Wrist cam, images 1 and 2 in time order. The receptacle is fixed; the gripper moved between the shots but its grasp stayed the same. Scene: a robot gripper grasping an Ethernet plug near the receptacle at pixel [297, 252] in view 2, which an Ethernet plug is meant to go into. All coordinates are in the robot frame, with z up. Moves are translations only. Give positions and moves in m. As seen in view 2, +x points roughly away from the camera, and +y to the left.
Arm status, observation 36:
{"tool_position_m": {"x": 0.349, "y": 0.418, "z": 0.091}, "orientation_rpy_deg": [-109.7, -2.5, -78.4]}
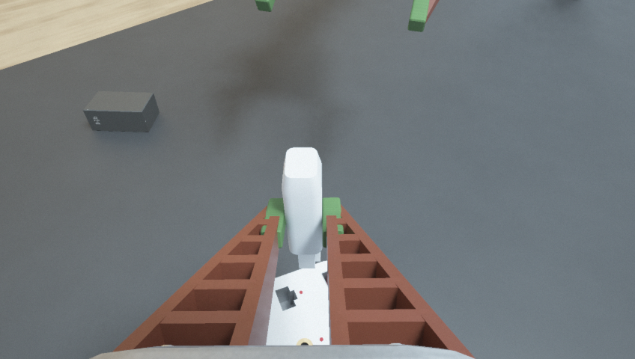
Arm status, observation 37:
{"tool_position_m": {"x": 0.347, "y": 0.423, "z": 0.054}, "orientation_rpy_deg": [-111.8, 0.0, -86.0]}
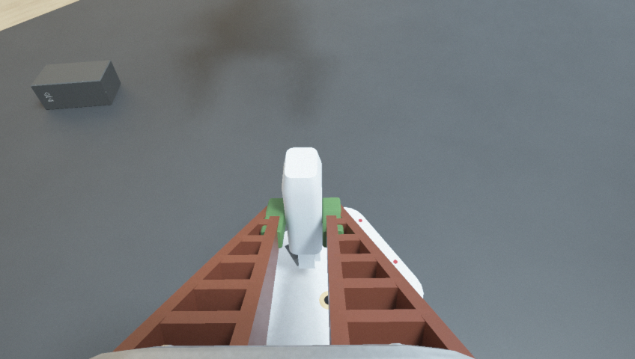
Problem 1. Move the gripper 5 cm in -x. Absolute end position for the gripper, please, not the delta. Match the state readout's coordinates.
{"x": 0.297, "y": 0.423, "z": 0.054}
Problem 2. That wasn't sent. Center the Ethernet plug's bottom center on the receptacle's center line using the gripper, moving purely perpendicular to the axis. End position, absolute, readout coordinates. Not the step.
{"x": 0.353, "y": 0.428, "z": 0.054}
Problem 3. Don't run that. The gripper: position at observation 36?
{"x": 0.349, "y": 0.418, "z": 0.091}
